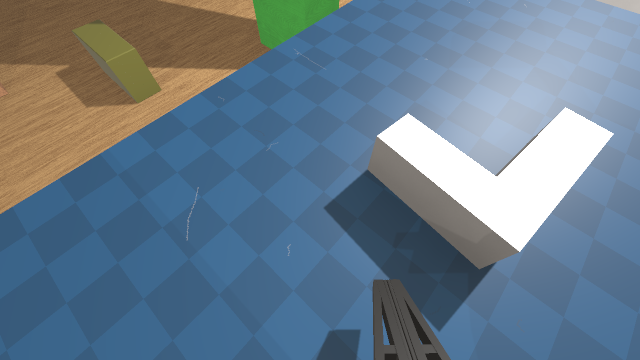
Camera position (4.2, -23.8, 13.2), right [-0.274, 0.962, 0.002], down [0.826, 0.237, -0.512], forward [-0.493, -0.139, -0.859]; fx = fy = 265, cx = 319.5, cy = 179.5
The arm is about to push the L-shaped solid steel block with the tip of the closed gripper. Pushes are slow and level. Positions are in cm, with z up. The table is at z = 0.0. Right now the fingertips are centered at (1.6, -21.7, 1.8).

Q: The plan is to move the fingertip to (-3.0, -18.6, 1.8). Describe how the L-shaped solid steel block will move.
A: It slides along with almost no turn.
